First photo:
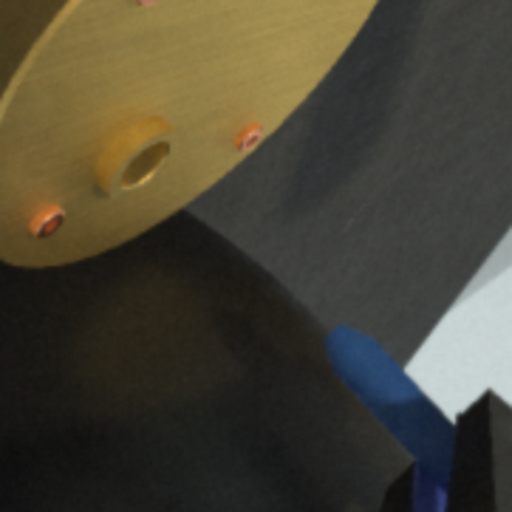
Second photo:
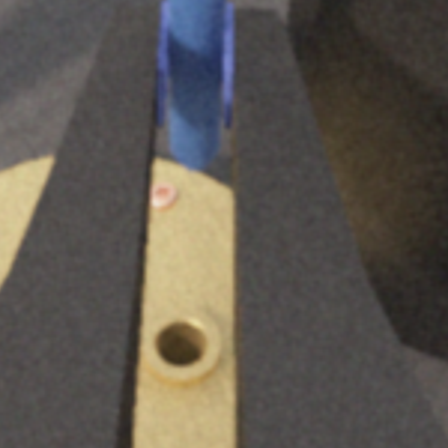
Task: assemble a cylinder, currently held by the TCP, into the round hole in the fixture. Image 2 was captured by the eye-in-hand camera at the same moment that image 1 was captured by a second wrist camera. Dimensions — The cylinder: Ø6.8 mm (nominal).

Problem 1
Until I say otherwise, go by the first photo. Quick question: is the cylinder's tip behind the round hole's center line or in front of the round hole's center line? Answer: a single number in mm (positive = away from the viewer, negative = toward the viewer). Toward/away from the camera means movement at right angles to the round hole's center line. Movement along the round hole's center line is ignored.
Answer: 11

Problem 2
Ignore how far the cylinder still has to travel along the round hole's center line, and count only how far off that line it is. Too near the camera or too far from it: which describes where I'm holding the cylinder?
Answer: Too far from it.
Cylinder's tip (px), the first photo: (333, 333)
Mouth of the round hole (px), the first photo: (144, 165)
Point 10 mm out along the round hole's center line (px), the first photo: (195, 218)
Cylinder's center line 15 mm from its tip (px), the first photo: (411, 417)
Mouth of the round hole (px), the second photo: (181, 342)
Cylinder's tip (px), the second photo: (194, 161)
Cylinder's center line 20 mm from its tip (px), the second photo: (196, 65)
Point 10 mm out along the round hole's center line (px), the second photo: (181, 309)
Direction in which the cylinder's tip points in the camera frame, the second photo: [-0.02, 0.61, 0.79]
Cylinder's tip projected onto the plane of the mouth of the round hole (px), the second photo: (192, 278)
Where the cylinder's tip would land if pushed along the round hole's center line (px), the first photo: (180, 173)
